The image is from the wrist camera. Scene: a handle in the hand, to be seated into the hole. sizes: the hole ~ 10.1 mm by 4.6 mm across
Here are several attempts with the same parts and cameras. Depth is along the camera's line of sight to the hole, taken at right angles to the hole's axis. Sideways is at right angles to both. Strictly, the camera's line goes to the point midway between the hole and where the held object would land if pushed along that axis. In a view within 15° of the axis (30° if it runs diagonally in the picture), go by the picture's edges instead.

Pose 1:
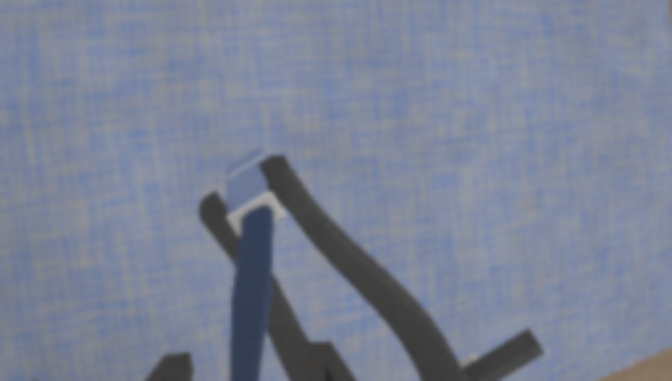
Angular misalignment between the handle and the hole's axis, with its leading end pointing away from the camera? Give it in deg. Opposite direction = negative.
-2
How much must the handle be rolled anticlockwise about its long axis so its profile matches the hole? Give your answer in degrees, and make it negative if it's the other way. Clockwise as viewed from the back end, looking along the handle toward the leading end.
13
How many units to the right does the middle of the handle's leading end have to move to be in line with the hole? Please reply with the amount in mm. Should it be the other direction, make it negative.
-0.9
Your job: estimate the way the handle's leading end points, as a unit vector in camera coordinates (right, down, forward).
[-0.01, -0.37, 0.93]

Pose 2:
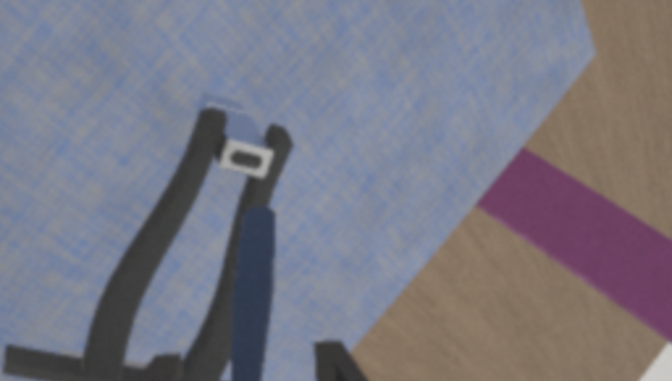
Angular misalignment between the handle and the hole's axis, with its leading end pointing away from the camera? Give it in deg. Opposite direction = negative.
9
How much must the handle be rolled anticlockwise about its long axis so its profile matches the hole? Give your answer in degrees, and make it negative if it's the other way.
-25
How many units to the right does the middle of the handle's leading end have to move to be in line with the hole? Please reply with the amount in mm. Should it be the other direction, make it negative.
3.3
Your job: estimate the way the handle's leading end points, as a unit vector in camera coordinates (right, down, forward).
[-0.01, -0.37, 0.93]

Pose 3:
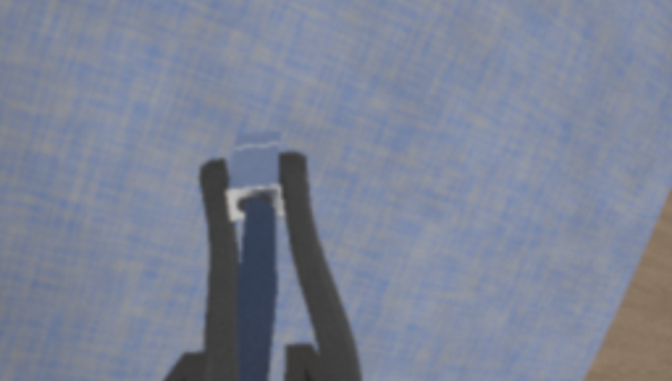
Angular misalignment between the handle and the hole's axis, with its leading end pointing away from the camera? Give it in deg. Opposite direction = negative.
-1
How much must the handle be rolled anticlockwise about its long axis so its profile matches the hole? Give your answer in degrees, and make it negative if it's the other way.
26
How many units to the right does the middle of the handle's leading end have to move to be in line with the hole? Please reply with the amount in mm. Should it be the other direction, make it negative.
-1.8
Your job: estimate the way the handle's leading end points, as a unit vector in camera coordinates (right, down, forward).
[-0.02, -0.39, 0.92]

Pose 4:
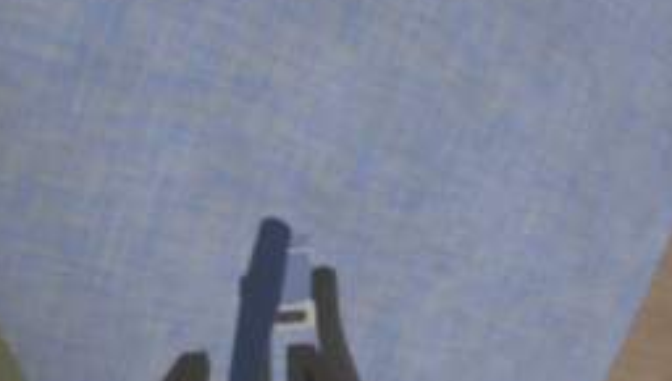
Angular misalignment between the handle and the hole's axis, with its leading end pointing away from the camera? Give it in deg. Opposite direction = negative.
3
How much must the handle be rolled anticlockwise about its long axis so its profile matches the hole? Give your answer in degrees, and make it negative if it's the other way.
24
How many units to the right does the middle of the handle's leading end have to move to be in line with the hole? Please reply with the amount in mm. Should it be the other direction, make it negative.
3.7
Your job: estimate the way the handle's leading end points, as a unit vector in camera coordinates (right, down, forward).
[0.05, -0.33, 0.94]

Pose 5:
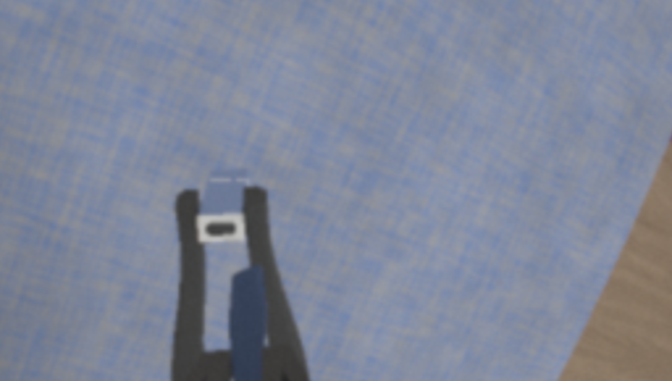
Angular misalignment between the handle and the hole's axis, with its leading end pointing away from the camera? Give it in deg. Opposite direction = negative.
11
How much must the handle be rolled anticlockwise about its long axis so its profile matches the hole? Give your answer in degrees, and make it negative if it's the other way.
-18
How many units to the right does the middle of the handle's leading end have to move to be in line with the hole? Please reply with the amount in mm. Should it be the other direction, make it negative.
-9.4
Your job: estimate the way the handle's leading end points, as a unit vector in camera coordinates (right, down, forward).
[-0.06, -0.14, 0.99]

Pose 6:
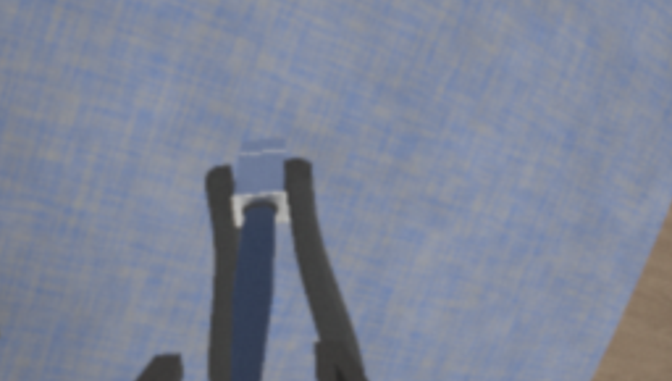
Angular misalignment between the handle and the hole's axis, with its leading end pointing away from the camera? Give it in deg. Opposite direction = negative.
0
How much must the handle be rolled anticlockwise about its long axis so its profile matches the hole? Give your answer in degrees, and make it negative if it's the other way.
0
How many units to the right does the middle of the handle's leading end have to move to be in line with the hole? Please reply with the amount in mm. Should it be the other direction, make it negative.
0.0
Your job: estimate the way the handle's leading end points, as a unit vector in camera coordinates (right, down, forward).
[-0.01, -0.37, 0.93]

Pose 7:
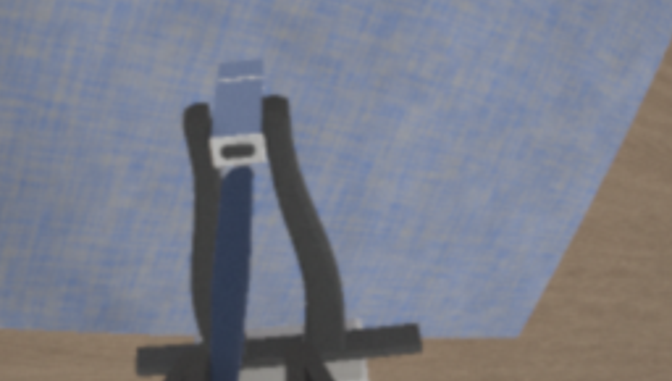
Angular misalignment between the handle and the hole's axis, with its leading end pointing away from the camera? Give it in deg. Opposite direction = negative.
3
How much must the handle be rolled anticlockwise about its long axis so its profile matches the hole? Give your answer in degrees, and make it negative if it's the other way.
-19
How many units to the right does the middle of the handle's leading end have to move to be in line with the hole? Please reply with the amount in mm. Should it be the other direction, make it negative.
-0.5
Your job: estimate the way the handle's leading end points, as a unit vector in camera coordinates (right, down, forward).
[-0.03, -0.52, 0.85]

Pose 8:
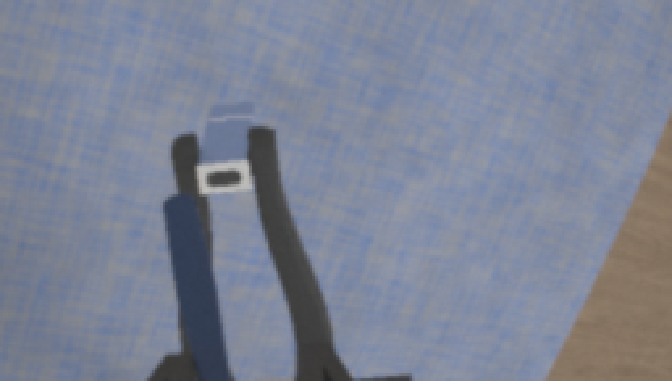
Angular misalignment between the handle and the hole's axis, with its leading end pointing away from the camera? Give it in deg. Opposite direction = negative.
3
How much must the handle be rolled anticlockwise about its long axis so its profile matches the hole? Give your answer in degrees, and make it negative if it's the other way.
0
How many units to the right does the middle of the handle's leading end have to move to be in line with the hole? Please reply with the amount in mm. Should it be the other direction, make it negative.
11.0
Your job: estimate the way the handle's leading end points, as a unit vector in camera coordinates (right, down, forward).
[-0.21, -0.43, 0.88]
